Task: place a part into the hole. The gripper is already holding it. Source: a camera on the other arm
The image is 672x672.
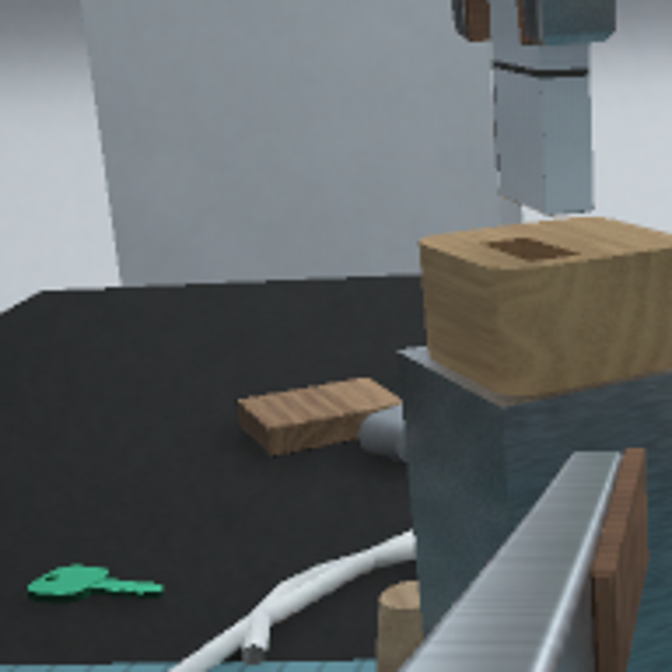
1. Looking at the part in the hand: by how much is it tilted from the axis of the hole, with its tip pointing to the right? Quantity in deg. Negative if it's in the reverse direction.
-1
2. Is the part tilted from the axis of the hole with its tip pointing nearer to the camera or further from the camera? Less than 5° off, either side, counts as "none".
none
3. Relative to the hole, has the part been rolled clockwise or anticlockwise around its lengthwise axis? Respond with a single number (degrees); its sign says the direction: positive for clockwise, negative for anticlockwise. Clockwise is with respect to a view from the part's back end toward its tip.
+3
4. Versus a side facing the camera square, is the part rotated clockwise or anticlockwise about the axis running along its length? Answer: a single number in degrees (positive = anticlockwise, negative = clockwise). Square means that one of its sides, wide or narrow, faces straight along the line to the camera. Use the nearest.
+23
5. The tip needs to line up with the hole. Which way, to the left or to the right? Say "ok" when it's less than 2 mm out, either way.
left
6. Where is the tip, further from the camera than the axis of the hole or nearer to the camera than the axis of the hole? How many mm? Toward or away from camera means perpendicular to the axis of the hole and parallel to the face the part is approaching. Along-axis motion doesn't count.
Can't tell exactly from this view: probably between 6 mm nearer and 11 mm further. A closer look or another angle would help.
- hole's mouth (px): (528, 249)
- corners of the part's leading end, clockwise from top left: (503, 197), (542, 193), (590, 212), (548, 216)
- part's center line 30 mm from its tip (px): (539, 52)
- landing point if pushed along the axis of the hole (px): (548, 250)
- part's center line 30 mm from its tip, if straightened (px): (536, 52)
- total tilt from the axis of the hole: 3°
